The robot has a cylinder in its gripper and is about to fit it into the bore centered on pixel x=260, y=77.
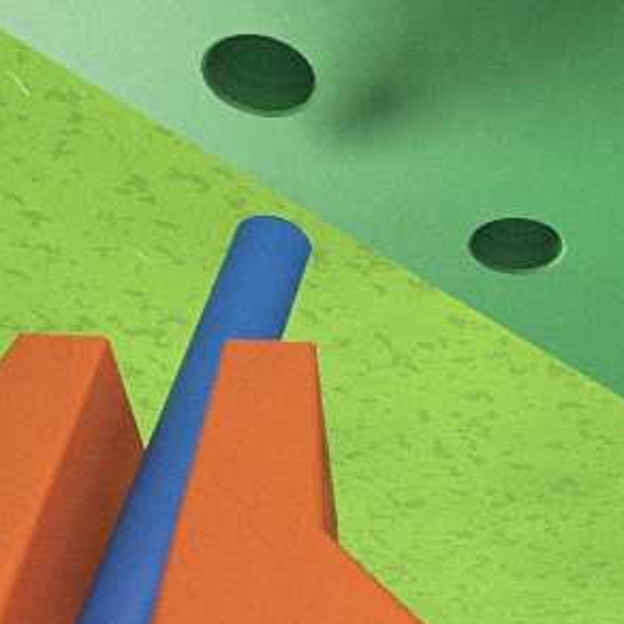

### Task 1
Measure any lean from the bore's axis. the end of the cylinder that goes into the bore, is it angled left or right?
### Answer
right
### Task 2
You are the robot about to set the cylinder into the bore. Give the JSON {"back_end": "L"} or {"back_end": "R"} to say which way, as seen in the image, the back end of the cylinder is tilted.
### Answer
{"back_end": "L"}
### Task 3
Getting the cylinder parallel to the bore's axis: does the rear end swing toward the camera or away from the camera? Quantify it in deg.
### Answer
0.0°
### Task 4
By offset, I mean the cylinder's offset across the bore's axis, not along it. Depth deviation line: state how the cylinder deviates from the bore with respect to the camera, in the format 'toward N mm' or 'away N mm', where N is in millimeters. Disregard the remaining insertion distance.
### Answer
away 8.9 mm
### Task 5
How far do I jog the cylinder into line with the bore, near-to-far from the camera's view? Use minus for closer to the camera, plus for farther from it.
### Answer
-8.9 mm
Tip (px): (275, 235)
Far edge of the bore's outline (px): (252, 111)
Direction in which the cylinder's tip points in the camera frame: [0.16, -0.73, 0.66]
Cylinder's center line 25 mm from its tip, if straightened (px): (186, 602)
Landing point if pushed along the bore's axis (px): (292, 167)
